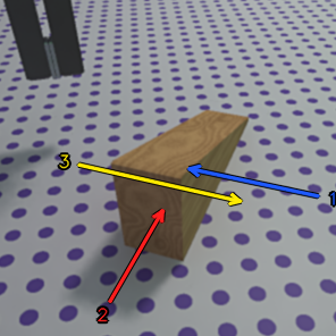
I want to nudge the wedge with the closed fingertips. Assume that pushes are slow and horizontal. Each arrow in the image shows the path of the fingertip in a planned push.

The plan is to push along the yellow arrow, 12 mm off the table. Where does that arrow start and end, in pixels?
From (79, 164) to (239, 201)

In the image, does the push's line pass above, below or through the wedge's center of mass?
Below it

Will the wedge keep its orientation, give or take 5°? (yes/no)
no
